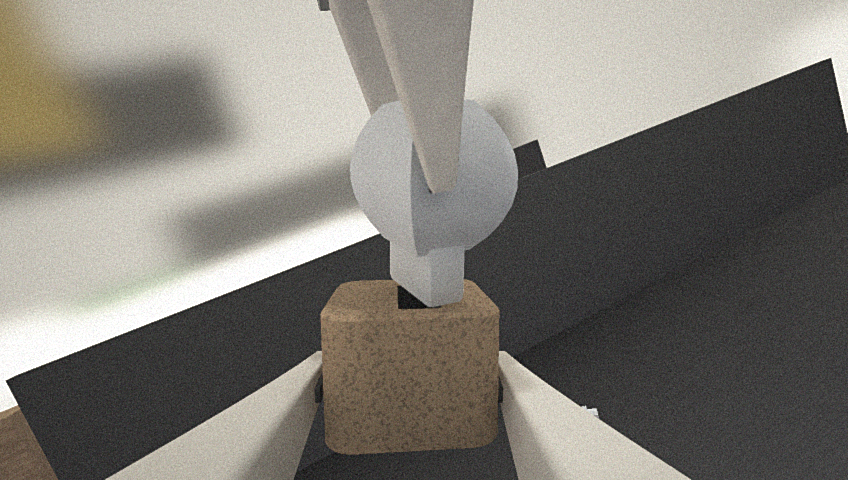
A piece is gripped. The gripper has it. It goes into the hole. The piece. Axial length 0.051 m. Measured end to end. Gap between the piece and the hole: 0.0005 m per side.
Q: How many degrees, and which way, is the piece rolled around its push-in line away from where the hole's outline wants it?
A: 23.1° counterclockwise.

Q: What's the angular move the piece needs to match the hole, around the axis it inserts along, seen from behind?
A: 23.1 degrees clockwise

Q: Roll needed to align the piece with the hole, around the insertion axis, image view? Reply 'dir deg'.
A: cw 23.1

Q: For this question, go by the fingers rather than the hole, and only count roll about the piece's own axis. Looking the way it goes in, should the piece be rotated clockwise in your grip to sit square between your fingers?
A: Yes

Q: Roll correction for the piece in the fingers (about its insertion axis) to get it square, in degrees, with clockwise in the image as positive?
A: 17.2°

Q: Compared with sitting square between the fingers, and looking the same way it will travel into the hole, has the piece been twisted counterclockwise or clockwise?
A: counterclockwise

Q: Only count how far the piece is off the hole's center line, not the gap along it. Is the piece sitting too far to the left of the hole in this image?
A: No

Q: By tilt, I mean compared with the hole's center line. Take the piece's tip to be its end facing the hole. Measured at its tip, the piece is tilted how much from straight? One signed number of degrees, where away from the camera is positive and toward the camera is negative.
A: +7.9°

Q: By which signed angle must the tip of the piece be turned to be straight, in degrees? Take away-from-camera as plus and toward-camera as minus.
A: -7.9°
